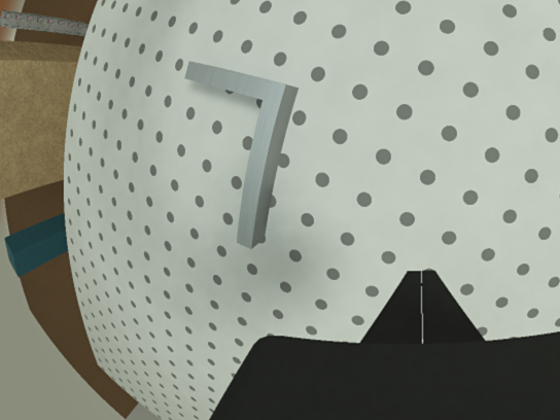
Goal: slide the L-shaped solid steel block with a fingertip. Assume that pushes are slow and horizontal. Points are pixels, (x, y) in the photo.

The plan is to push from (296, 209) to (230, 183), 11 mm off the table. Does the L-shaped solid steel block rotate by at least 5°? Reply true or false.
true
